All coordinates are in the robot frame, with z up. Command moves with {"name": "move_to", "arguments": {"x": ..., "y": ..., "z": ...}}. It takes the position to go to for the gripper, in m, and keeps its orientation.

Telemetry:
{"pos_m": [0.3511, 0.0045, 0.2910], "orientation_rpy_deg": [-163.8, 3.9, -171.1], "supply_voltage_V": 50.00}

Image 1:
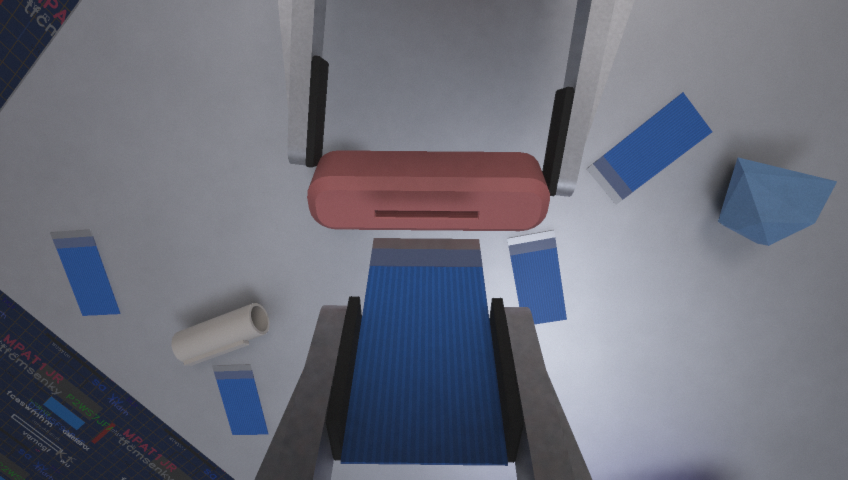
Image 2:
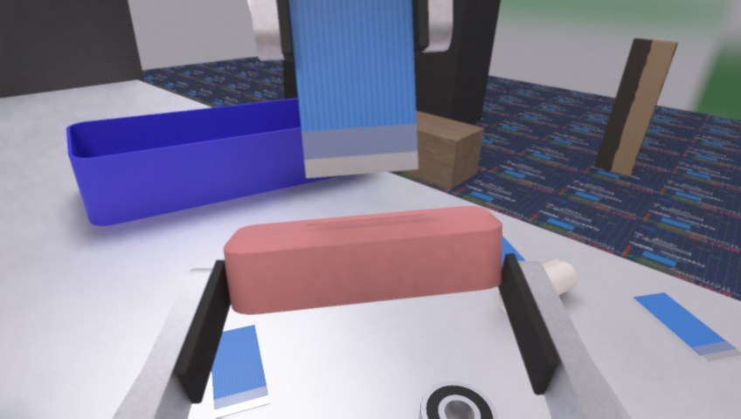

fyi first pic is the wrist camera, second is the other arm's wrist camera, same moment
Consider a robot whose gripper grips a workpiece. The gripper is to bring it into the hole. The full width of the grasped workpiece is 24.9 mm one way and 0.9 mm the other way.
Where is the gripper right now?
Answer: [0.3511, 0.0045, 0.2910]

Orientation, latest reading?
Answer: [-163.8, 3.9, -171.1]
